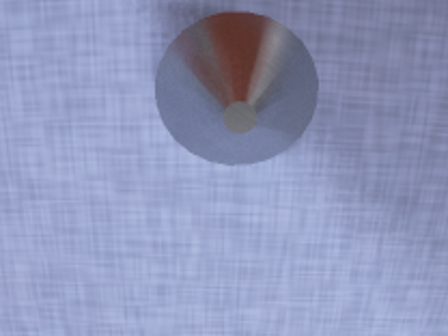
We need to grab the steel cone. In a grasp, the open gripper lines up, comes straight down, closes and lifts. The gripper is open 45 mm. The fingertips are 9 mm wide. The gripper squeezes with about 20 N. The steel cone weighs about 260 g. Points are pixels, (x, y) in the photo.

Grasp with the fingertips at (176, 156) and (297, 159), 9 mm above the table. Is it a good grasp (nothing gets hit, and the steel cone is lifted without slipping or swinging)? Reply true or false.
false
